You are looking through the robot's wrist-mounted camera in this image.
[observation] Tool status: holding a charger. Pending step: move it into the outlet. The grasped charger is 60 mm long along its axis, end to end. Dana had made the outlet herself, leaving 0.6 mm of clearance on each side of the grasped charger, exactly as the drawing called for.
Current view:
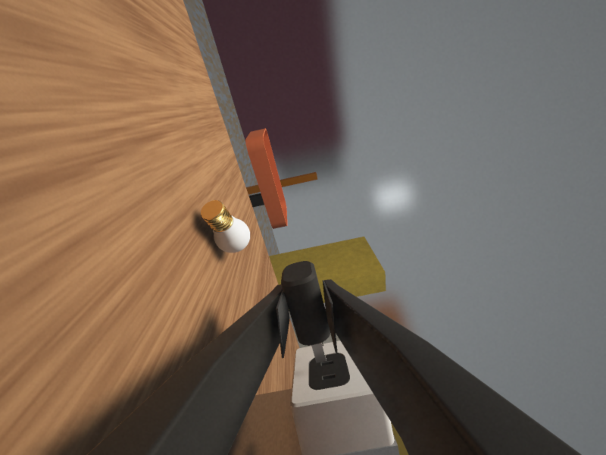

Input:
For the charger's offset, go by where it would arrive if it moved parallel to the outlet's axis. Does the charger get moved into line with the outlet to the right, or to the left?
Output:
right

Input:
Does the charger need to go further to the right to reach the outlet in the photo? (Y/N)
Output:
Y

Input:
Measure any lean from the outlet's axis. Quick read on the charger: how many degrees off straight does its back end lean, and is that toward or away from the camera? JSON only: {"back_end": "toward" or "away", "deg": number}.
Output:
{"back_end": "toward", "deg": 10.1}

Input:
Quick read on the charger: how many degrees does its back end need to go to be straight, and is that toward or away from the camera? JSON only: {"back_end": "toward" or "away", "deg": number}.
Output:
{"back_end": "away", "deg": 10.1}

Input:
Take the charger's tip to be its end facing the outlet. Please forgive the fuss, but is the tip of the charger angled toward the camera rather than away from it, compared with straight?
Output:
No

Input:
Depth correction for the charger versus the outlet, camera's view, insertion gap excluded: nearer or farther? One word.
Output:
nearer

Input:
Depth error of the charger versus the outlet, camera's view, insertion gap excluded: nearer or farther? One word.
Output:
farther

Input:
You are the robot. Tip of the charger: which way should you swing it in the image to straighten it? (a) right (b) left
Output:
b

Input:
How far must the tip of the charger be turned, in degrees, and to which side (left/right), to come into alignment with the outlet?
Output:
2.6 degrees, left
